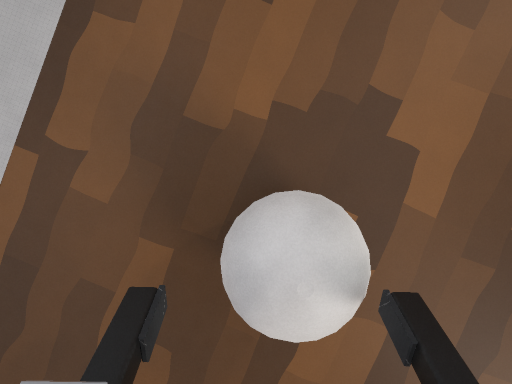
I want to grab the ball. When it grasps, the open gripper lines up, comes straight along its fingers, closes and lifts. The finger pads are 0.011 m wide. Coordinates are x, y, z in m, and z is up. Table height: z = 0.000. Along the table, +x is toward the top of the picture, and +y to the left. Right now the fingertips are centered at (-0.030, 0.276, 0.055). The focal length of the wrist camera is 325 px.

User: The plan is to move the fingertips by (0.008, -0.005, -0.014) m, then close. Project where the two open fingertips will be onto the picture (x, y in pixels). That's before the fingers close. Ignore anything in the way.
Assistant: (187, 264) and (379, 268)

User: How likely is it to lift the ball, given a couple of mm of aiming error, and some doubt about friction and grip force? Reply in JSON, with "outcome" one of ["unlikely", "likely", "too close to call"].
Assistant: {"outcome": "likely"}

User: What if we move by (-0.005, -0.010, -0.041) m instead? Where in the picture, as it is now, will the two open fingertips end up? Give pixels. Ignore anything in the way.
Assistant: (207, 273) and (368, 276)

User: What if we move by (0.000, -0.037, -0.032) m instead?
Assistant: (259, 270) and (429, 273)

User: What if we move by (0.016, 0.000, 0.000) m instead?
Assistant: (165, 256) and (381, 260)
